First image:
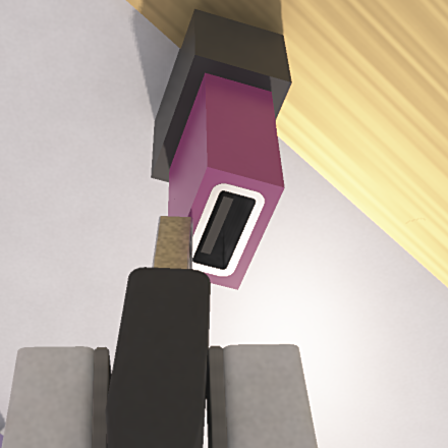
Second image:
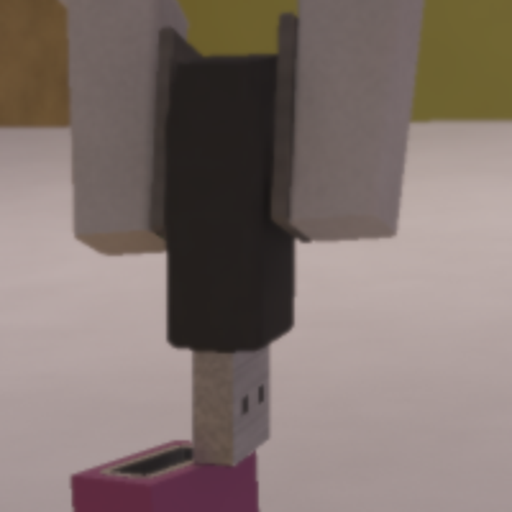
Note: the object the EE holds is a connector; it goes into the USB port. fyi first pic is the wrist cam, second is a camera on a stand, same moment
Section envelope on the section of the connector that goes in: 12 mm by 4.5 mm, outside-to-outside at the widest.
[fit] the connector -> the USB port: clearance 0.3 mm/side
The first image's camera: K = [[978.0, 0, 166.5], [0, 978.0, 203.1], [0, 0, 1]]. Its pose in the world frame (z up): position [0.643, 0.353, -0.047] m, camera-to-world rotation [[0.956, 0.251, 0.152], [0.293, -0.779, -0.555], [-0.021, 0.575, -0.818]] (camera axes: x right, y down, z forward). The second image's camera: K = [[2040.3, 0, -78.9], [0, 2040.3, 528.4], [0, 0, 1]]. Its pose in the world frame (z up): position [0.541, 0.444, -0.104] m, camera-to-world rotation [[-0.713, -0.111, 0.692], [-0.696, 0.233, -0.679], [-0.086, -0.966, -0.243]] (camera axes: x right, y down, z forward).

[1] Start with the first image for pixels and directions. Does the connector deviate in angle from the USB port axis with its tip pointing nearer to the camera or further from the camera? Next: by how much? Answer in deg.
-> 1.0° further
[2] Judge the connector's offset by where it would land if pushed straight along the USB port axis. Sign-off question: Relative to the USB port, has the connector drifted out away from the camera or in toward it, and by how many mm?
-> Out away from the camera, 3.1 mm
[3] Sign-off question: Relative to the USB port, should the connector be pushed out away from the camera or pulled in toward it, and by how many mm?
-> In toward the camera, 3.1 mm
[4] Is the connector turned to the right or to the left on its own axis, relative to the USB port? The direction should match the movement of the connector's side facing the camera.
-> Left
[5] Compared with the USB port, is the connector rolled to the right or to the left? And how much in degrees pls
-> 17.2° left
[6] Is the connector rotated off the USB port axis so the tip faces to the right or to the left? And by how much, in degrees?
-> 3.0° right
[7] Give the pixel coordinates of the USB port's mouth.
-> (223, 231)
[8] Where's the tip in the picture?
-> (175, 252)
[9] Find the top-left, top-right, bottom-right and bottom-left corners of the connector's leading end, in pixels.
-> (158, 214), (193, 216), (192, 287), (159, 286)
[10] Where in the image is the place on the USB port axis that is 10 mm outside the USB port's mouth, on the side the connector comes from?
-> (225, 279)
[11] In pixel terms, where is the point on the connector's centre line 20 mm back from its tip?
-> (164, 354)
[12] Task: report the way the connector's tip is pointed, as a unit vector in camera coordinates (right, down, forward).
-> [0.07, -0.56, 0.82]
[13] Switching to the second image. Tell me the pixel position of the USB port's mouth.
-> (164, 461)
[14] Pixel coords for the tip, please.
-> (232, 452)
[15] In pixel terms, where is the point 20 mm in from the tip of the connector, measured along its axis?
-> (231, 260)
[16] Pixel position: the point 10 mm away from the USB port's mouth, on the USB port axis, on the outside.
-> (158, 366)
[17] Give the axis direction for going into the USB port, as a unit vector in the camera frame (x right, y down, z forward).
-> [0.09, 0.97, 0.24]
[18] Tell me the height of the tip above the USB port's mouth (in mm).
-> 0.3
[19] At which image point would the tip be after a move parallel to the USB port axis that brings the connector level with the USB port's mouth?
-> (232, 455)
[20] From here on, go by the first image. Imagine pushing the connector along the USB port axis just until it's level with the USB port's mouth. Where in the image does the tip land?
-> (176, 250)
